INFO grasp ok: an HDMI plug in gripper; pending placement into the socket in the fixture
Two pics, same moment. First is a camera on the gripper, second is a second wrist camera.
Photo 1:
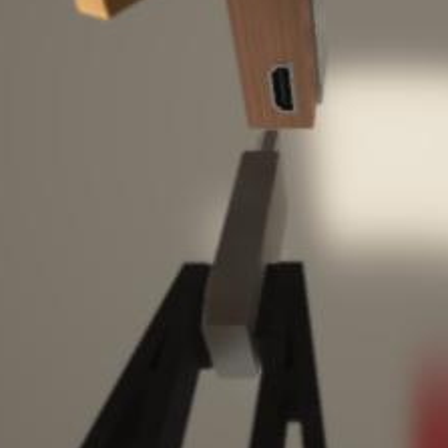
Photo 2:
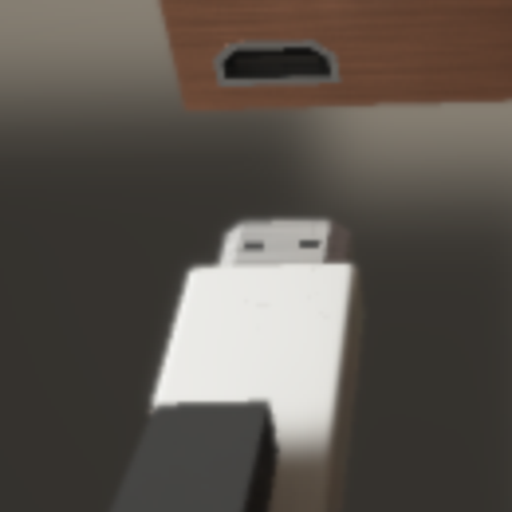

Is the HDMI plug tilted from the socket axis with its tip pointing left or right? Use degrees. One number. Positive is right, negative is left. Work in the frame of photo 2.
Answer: 0

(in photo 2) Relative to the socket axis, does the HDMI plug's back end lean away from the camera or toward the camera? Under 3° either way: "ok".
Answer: ok

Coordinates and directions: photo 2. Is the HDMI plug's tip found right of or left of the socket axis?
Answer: Right

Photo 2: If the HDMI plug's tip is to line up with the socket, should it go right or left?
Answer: Left

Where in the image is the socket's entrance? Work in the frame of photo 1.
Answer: [282, 89]

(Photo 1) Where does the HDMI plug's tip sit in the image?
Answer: [271, 152]

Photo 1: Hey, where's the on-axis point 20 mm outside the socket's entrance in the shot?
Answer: [272, 137]

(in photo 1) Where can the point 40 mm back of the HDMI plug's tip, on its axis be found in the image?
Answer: [240, 306]

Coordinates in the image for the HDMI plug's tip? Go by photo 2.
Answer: [289, 234]

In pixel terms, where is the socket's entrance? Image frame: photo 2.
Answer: [276, 63]

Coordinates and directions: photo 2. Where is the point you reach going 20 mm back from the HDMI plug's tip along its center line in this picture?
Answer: [264, 366]

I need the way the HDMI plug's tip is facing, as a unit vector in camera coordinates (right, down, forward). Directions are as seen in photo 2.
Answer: [-0.01, -0.62, 0.79]

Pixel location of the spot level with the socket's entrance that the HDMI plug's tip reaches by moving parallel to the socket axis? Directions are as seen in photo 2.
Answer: [320, 75]

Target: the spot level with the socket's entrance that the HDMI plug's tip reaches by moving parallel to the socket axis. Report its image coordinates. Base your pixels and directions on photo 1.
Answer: [288, 71]
